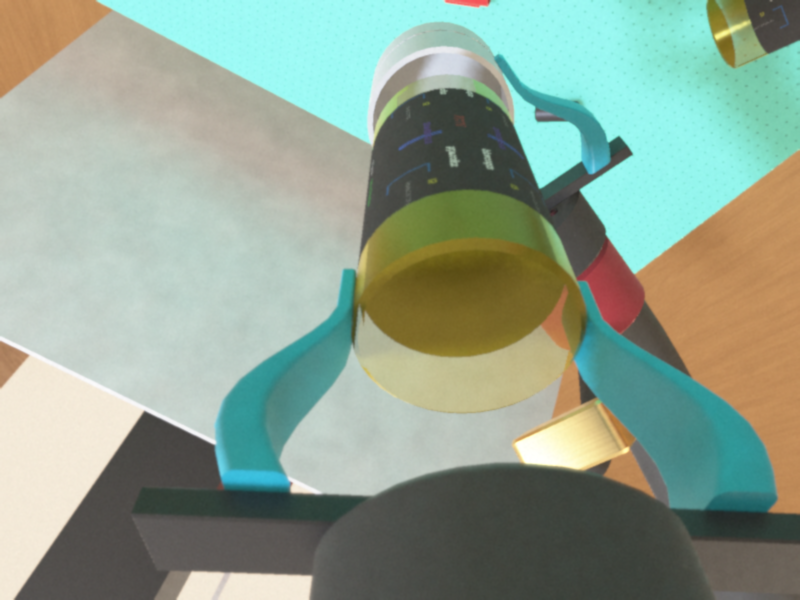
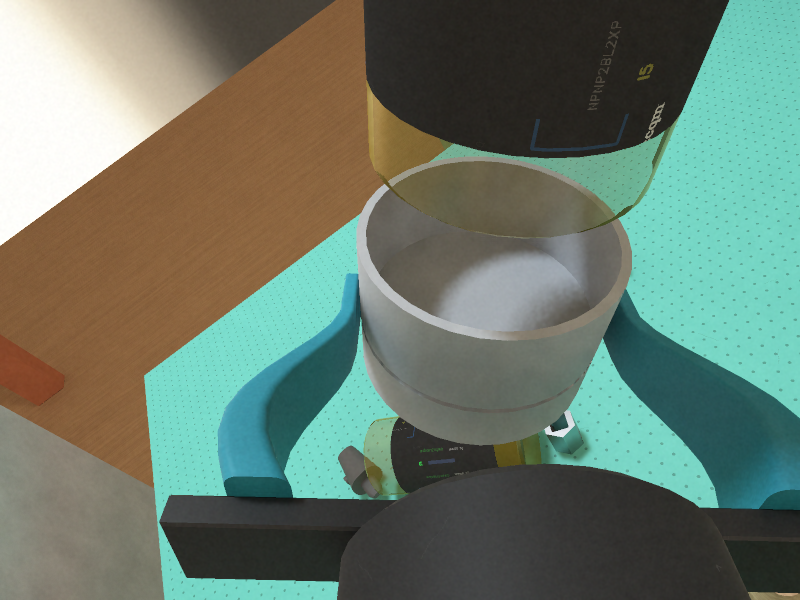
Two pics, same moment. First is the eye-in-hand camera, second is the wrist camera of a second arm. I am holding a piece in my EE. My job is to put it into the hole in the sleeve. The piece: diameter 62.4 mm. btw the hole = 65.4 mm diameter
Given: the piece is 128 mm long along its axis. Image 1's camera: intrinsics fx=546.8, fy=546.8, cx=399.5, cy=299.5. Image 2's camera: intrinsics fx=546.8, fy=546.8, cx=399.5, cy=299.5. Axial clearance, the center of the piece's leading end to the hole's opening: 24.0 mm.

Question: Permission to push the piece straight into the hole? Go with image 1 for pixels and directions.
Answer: Yes. It's lined up and straight, so push it straight in.
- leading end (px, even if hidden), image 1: (443, 145)
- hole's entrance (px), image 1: (440, 124)
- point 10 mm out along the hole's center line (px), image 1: (441, 133)
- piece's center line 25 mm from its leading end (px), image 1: (446, 170)
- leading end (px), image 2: (506, 152)
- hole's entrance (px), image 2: (491, 233)
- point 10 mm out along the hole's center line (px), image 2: (497, 202)
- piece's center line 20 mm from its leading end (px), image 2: (522, 65)
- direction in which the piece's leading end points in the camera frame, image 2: [-0.01, 0.67, 0.74]
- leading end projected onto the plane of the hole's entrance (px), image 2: (491, 233)
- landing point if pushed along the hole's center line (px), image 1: (440, 124)
